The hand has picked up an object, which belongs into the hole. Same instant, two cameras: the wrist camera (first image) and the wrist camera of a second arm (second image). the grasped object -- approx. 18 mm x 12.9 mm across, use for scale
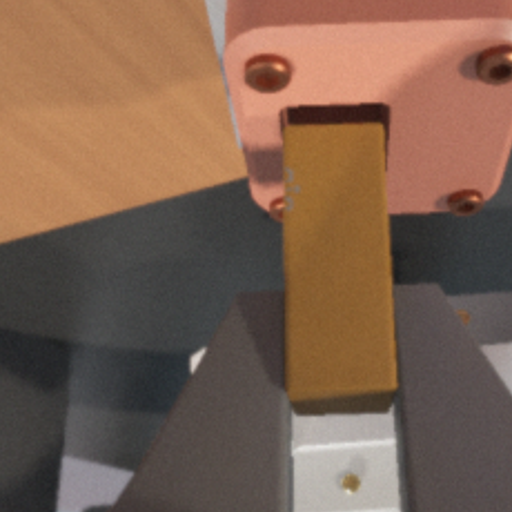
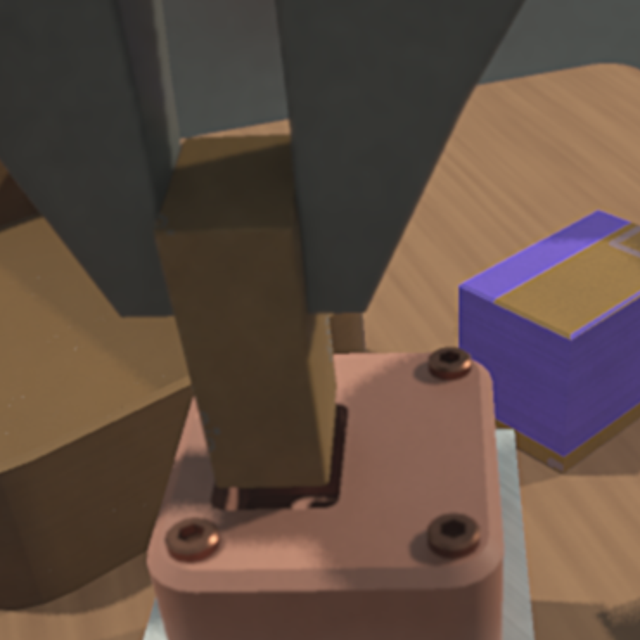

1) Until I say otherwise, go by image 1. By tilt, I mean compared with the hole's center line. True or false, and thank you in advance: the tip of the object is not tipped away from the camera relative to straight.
True
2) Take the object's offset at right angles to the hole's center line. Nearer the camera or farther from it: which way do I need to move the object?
Farther from it.
